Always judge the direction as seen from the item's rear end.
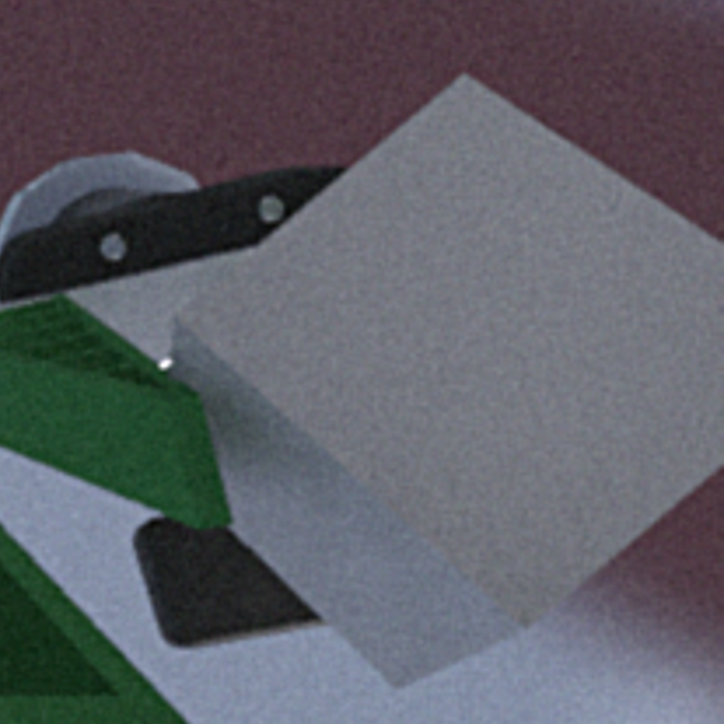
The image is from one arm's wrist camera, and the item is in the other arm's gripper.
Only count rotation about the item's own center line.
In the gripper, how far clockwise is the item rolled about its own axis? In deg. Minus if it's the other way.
+27
